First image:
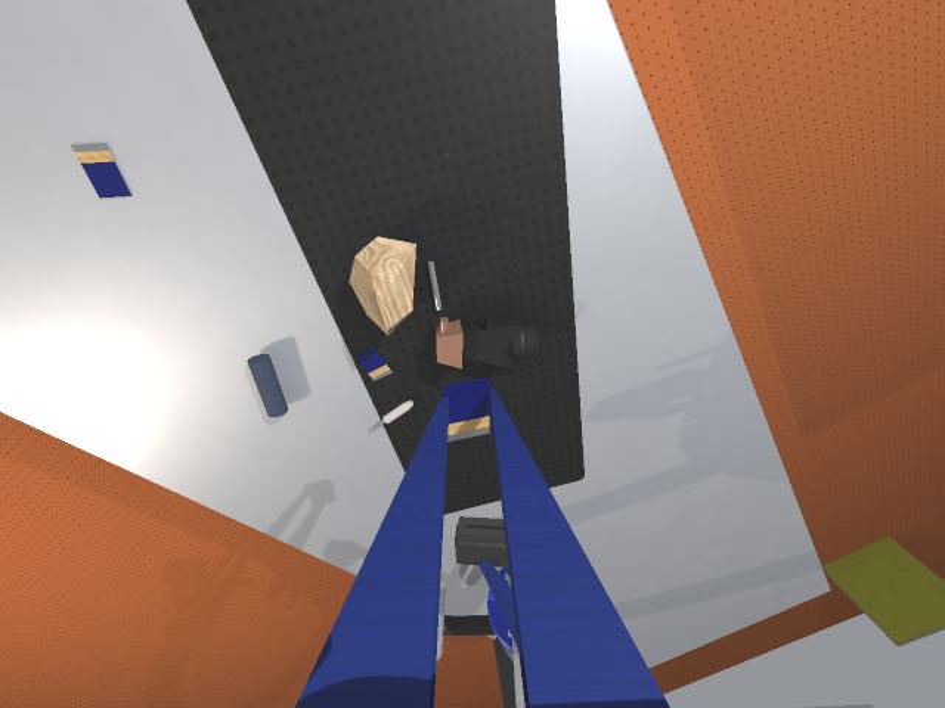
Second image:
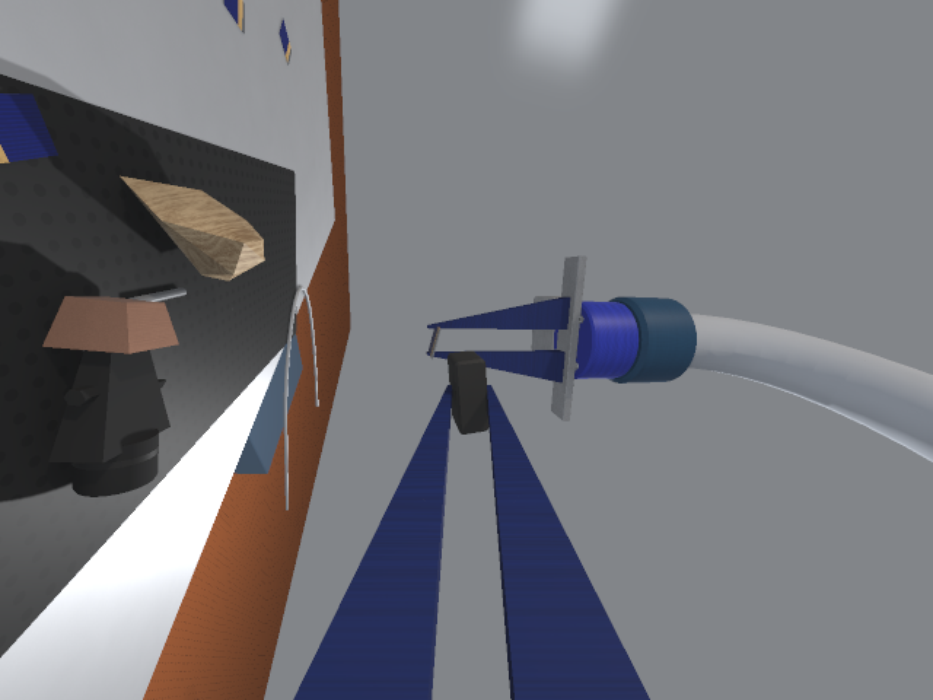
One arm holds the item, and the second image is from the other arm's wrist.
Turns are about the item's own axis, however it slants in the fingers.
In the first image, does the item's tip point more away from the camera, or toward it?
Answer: Away
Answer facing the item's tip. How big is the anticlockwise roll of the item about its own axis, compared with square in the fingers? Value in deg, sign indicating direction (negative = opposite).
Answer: -14
